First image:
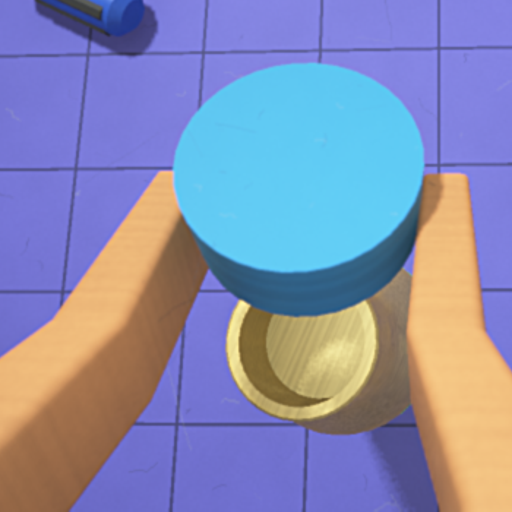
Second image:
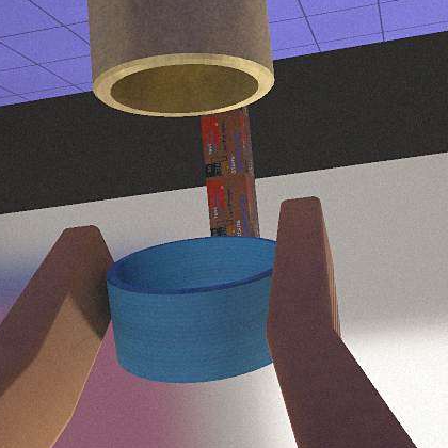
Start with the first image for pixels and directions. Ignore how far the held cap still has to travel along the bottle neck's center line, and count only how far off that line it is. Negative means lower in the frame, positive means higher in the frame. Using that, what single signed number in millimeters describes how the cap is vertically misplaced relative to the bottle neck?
+15.7 mm
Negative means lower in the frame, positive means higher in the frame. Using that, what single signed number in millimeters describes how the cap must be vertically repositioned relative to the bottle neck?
-15.7 mm
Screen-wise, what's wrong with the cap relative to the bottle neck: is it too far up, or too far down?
It's too far up on the screen.
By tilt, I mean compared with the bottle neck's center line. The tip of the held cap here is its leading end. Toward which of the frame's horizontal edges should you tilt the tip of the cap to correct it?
Toward the top edge
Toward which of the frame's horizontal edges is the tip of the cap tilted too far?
Toward the bottom edge
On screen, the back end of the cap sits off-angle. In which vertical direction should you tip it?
Down
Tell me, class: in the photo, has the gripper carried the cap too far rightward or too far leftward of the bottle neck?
It has carried it too far rightward.
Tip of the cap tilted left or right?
Left
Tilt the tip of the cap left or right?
Right
